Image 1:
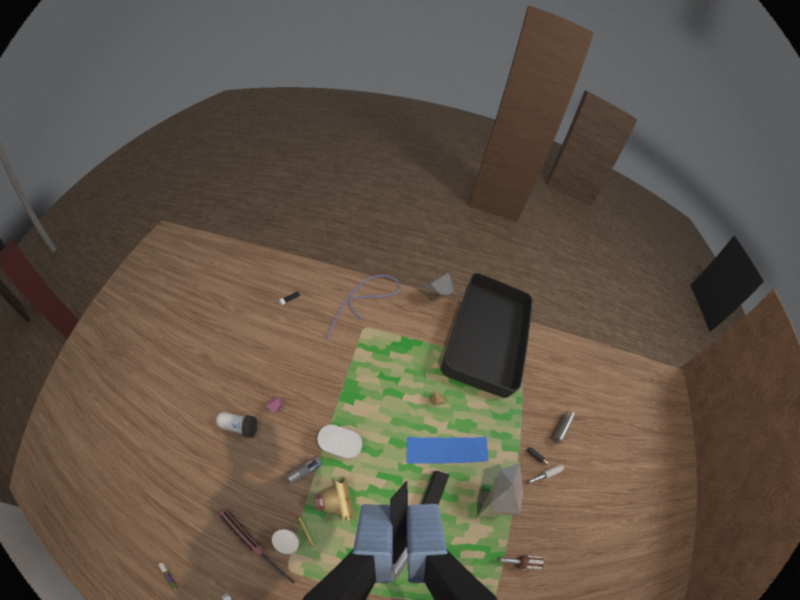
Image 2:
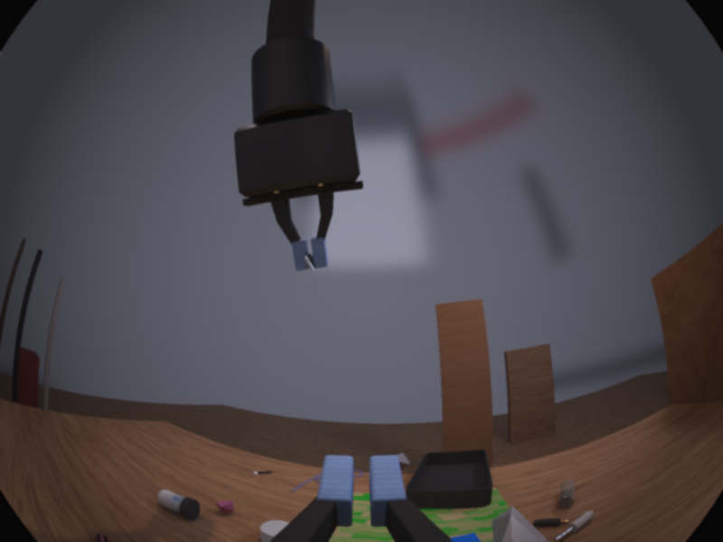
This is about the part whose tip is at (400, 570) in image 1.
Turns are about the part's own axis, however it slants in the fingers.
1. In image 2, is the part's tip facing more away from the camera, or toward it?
Toward
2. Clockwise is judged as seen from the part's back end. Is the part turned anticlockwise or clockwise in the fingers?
Clockwise
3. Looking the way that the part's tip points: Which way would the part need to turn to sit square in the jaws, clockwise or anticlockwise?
Anticlockwise
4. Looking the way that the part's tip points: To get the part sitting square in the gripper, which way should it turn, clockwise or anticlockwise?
Anticlockwise
